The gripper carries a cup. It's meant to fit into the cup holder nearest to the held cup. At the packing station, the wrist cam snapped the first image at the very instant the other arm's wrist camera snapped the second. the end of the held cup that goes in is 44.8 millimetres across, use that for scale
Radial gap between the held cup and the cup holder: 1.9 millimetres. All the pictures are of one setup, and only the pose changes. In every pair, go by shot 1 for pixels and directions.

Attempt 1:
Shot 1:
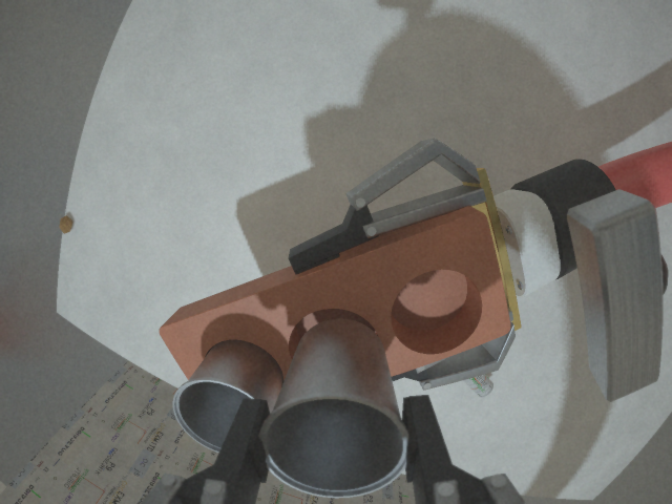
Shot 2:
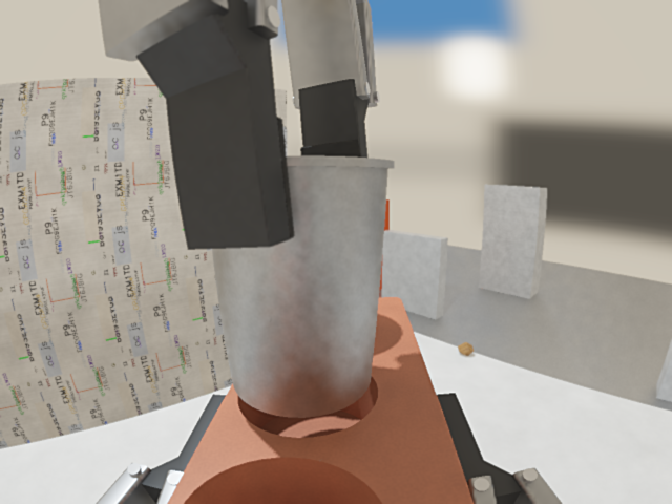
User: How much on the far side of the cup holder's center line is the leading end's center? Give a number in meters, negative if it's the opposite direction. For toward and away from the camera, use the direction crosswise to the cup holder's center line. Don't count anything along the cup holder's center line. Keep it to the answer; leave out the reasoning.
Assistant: -0.001
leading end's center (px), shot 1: (340, 358)
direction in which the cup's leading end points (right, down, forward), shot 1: [0.05, -0.23, 0.97]
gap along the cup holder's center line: 0.010 m

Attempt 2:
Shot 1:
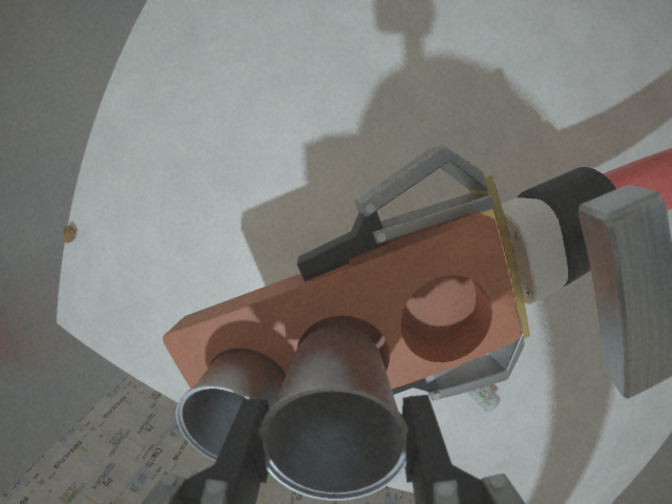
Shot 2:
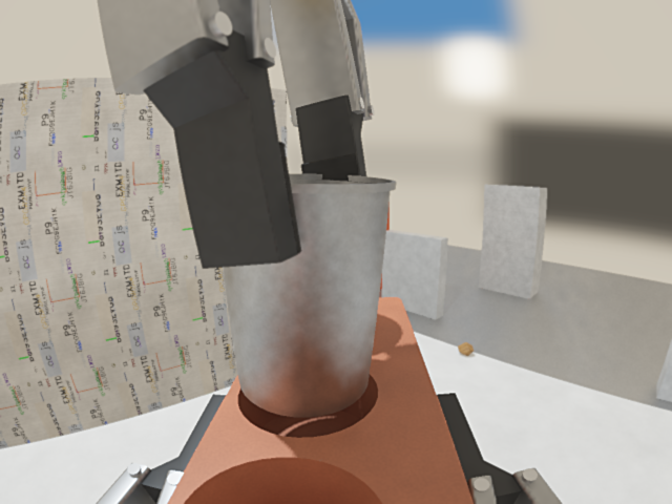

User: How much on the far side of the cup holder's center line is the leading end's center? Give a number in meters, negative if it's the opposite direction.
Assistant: 0.002
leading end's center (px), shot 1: (337, 367)
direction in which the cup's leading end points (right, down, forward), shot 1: [0.02, -0.14, 0.99]
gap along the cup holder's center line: 0.005 m

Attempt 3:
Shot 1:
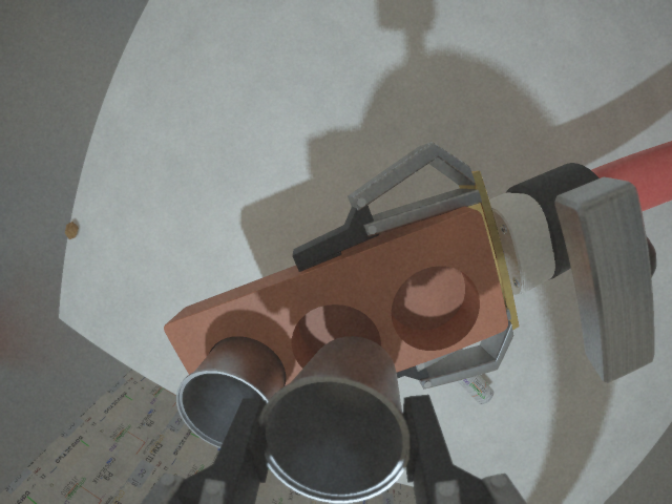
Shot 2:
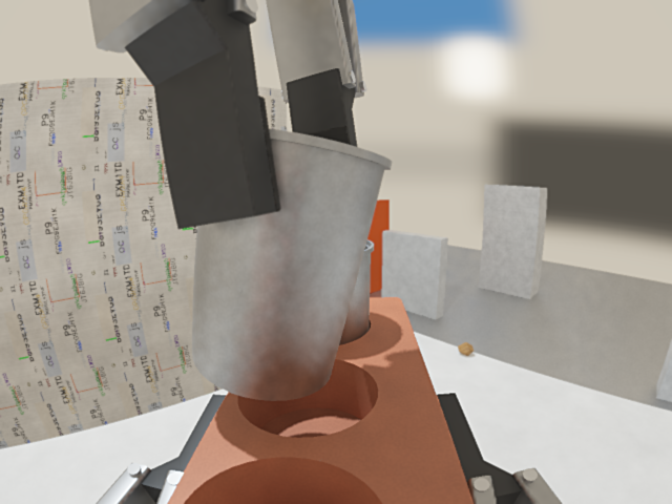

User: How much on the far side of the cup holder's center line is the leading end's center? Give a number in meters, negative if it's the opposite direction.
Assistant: 0.010
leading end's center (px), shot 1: (352, 378)
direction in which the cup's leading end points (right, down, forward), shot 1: [0.15, -0.01, 0.99]
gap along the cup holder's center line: 0.016 m
